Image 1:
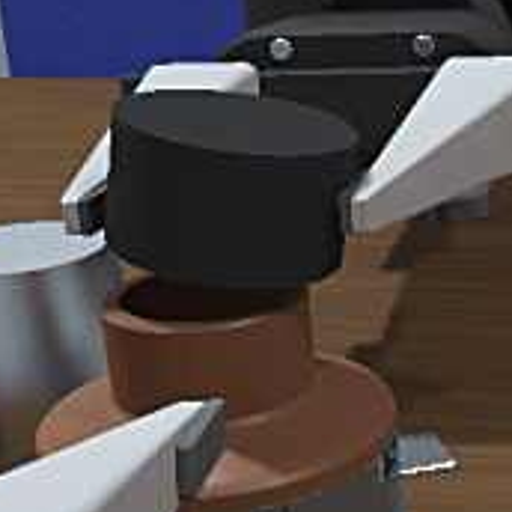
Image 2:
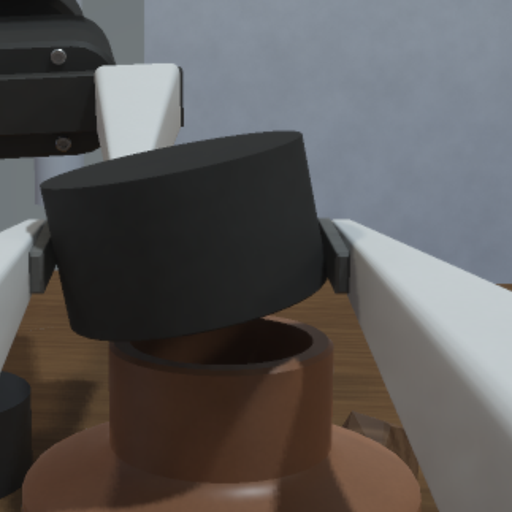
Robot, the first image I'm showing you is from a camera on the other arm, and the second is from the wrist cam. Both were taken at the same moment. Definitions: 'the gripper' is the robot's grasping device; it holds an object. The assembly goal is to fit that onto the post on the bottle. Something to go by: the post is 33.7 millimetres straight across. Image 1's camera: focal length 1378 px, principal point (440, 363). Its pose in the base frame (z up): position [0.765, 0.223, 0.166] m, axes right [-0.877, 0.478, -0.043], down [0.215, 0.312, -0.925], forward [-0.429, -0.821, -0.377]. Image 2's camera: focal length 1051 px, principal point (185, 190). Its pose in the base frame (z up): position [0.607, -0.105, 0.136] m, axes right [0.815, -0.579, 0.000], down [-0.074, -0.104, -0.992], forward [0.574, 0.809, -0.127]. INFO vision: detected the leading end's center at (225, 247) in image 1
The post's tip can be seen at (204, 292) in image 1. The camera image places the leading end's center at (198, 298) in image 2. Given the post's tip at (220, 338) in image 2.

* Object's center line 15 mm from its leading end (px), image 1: (233, 157)
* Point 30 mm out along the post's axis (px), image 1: (183, 108)
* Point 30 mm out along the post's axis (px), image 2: (221, 138)
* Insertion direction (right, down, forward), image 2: [0.00, 0.99, 0.13]
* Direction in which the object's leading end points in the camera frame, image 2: [0.19, 0.97, 0.13]
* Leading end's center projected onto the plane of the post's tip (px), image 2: (198, 343)
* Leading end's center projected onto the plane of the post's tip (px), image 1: (229, 286)

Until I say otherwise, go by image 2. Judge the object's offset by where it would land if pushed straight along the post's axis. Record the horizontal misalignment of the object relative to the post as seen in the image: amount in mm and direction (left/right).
3.3 mm left

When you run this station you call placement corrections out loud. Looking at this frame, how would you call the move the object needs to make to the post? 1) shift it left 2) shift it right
2

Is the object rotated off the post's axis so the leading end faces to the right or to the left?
Right

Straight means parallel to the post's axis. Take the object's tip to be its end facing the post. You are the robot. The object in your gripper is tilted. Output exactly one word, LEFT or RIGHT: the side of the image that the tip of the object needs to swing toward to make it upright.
LEFT

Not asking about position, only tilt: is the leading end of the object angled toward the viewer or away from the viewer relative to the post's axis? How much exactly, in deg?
0.7° away

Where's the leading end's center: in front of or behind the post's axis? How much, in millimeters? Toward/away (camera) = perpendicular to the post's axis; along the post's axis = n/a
3.0 mm in front

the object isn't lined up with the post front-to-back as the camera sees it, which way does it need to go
back, away from the camera
